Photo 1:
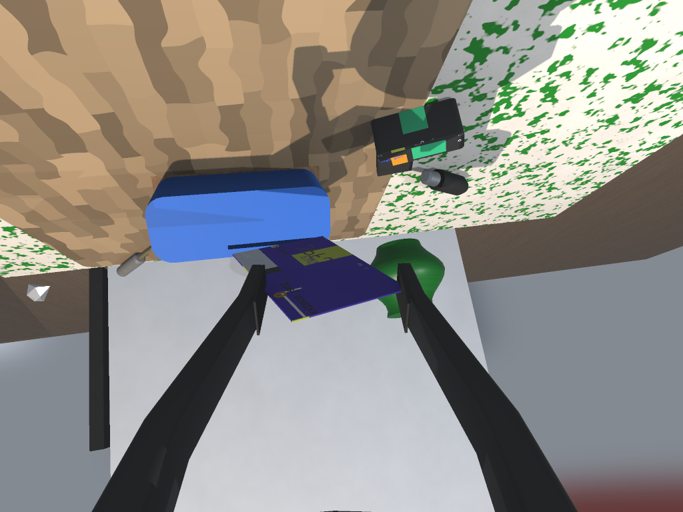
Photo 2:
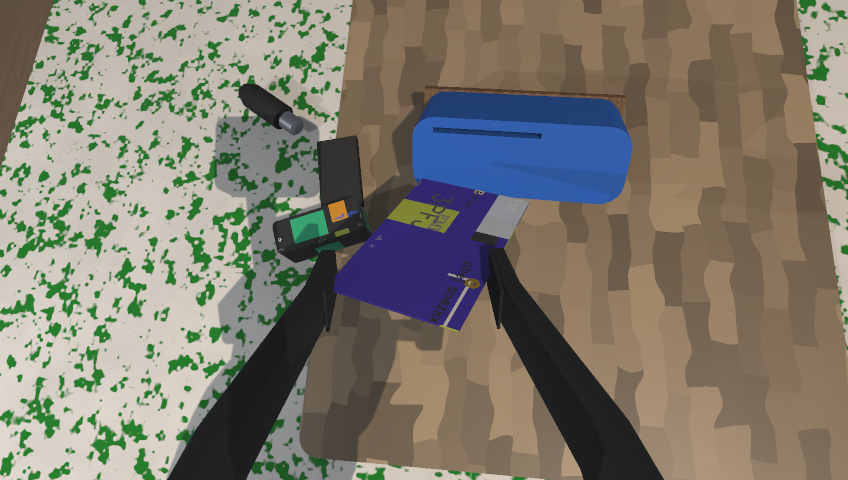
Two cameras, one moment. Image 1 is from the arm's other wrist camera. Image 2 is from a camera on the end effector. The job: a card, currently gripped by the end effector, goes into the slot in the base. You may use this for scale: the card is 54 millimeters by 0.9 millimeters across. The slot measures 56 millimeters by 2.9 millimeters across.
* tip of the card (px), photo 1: (279, 245)
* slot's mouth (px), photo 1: (271, 243)
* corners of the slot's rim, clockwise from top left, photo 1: (227, 245), (314, 237), (314, 241), (228, 249)
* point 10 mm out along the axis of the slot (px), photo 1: (273, 249)
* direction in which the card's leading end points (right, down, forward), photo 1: [-0.47, -0.30, 0.83]
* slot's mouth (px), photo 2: (486, 132)
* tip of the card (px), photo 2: (474, 190)
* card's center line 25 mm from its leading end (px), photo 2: (453, 218)
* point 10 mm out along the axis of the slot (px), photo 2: (484, 140)
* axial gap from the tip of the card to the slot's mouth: 37 mm
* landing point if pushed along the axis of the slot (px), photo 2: (480, 158)
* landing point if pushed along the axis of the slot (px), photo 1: (273, 222)
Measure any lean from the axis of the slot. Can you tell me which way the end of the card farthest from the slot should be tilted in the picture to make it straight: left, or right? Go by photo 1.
Left
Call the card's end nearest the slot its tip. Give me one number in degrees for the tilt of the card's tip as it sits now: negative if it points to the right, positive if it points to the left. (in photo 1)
+16°
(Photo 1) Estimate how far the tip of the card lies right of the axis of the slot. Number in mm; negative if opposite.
4
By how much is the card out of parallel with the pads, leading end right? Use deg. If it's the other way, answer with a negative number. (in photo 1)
-27
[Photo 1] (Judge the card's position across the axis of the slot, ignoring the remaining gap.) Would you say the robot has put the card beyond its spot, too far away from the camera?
No
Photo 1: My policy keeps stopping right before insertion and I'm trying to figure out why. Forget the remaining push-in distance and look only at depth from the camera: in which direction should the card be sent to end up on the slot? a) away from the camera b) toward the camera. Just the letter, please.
a
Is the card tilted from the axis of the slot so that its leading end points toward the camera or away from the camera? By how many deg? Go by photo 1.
3° away
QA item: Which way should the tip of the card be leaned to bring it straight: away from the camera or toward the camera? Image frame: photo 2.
The tip should be leaned 7° away from the camera.
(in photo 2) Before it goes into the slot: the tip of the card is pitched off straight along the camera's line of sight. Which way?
Toward the lens
